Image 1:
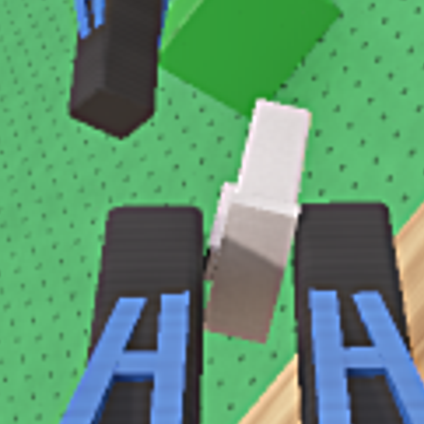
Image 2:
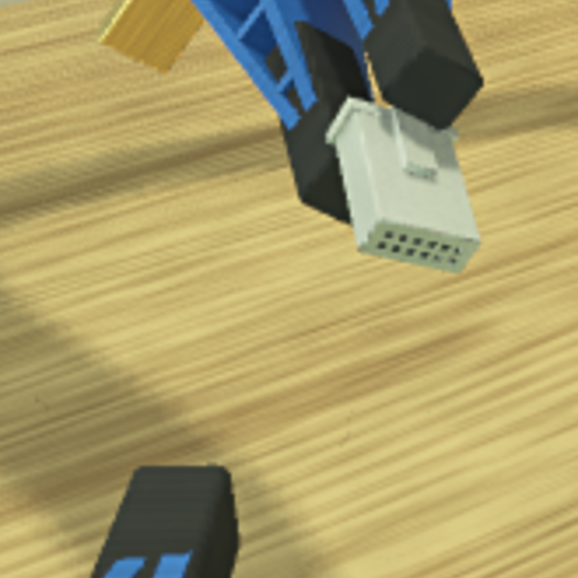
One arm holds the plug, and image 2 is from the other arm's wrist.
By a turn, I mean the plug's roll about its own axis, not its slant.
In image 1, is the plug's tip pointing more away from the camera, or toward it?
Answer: Away
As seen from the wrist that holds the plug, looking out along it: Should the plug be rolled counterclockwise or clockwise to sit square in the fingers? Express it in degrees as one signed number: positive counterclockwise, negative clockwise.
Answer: 11
